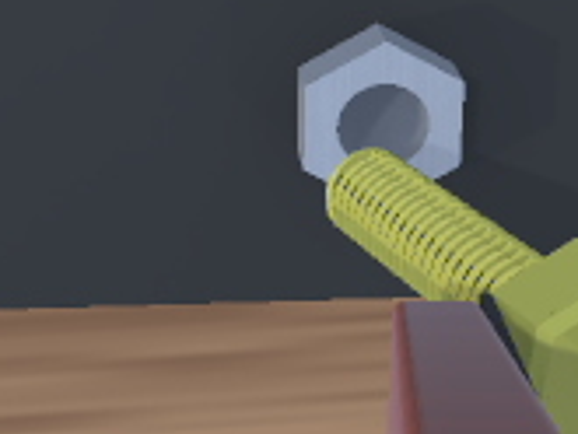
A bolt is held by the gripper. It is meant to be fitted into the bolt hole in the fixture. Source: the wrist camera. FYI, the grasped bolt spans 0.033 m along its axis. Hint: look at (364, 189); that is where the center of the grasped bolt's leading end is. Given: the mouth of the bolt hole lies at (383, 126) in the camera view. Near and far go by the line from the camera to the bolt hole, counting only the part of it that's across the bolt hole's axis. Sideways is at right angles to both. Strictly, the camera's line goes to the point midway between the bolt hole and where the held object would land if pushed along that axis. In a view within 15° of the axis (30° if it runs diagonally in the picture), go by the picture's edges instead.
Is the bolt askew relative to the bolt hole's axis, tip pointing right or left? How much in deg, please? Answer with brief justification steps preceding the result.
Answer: Tip at (364, 189)
20 mm back along its center line: (497, 288)
If it were straight, that would be at (407, 311)
The difference has a component of 92.1 px right
At about 13.81 px/mm, that's 92.1 / 13.81 = 6.7 mm
Its tail end leans asin(6.7 / 20) = 20° that way, so its tip points left
Final answer: 20 deg left
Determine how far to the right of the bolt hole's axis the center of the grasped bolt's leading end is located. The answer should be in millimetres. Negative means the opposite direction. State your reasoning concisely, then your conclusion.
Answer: Tip at (364, 189), bolt hole at (383, 126)
Gap along the axis ≈ 12.4 mm
Pushed straight in, it lands at (343, 129)
Its miss has a component of 38.0 px left
Scale that way ≈ 10.83 px/mm
Offset = 38.0 / 10.83 = 3.5 mm
Final answer: -3.5
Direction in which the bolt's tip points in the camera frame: [-0.36, -0.27, 0.90]
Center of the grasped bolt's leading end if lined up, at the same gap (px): (407, 186)
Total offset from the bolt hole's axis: 3.7 mm
